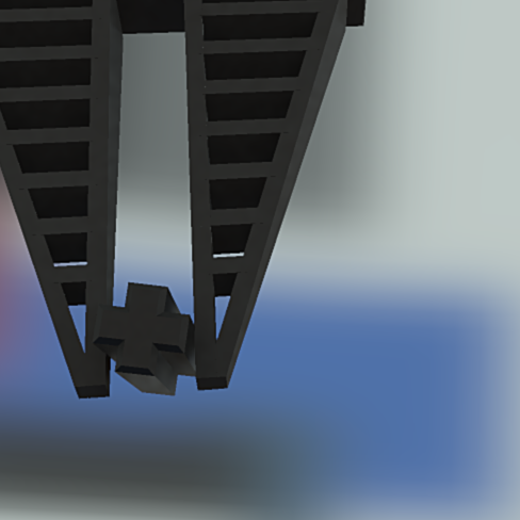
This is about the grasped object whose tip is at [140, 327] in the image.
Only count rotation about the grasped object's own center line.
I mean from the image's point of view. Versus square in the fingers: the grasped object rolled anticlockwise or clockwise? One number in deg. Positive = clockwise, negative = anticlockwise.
10
